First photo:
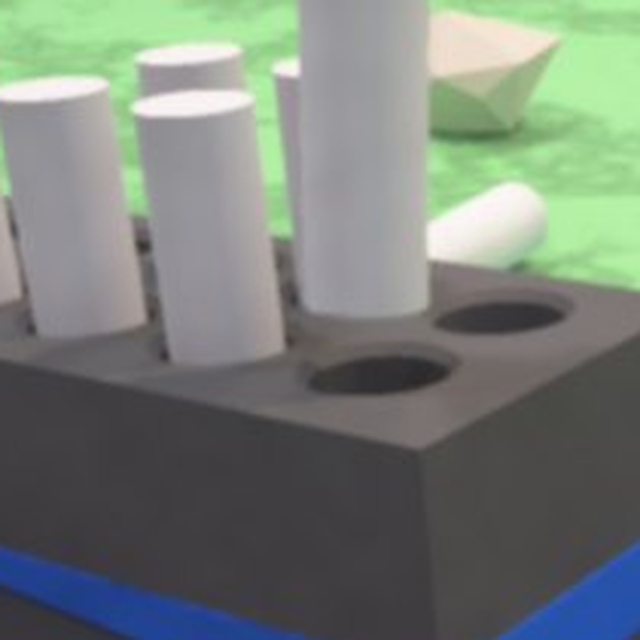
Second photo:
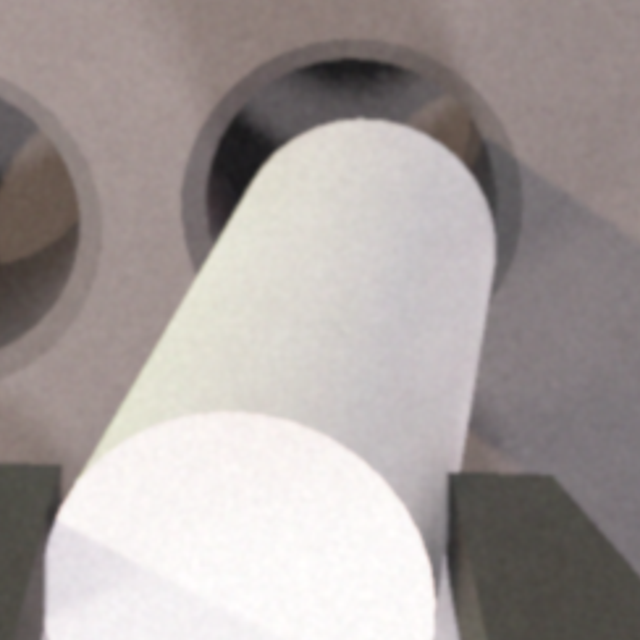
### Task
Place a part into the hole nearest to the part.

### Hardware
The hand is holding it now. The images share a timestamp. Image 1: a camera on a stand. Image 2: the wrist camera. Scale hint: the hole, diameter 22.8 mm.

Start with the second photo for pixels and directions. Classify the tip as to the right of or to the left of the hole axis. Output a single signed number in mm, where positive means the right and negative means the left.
0.8
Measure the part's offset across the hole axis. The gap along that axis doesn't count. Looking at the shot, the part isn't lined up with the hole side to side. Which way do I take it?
Left
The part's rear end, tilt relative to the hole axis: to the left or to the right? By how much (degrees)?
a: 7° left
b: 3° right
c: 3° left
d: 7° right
a
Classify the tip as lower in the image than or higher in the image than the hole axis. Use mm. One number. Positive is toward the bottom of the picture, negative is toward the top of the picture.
0.4
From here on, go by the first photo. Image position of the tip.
(366, 310)
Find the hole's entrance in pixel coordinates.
(377, 367)
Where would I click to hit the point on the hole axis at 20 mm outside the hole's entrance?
(365, 241)
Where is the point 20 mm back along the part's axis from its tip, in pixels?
(365, 176)
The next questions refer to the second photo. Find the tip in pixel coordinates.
(366, 242)
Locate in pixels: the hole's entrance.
(352, 207)
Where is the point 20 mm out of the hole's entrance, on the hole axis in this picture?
(360, 276)
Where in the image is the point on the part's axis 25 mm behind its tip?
(331, 339)
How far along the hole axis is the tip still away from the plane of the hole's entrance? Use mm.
9.4 mm
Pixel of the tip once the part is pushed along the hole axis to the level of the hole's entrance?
(362, 211)
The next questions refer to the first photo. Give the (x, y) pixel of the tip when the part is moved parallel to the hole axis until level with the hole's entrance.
(372, 369)
